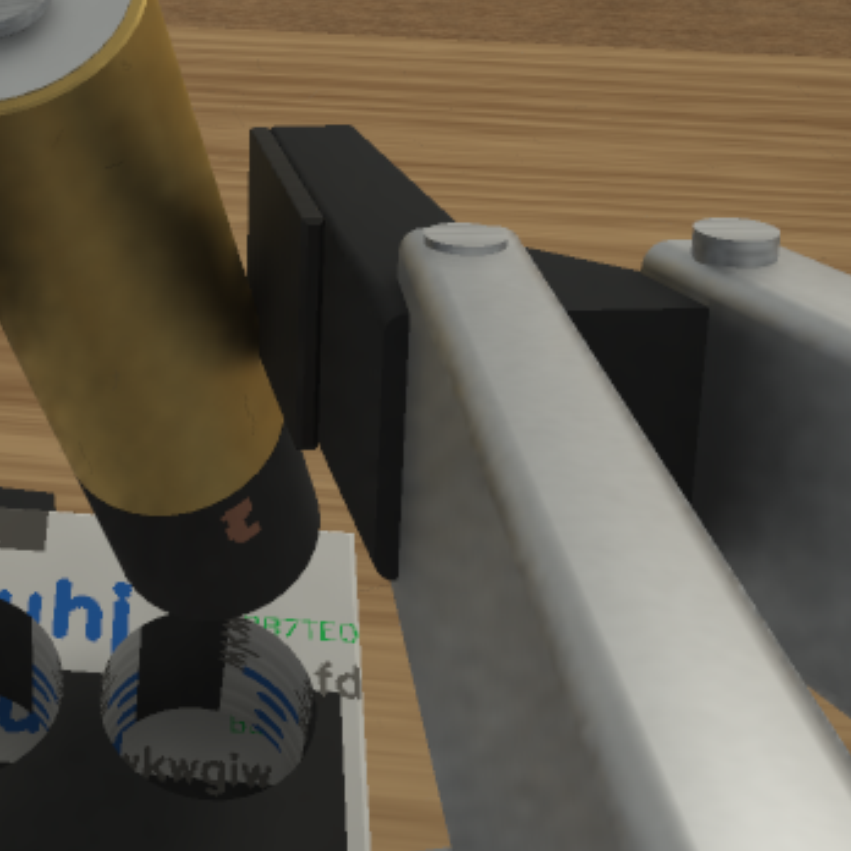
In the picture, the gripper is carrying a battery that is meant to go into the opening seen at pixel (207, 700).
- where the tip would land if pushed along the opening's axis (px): (207, 618)

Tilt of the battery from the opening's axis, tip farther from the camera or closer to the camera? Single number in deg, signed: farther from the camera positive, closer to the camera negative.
9
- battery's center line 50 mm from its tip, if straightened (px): (263, 83)

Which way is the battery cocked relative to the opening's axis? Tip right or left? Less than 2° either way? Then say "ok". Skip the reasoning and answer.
right

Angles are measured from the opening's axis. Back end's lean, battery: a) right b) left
b
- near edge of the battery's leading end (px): (210, 622)
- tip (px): (216, 527)
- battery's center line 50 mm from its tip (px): (67, 160)
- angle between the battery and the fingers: 59°

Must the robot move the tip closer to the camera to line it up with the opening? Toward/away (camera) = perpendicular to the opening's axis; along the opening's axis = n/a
yes

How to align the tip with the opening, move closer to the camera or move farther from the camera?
closer
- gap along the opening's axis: 14 mm
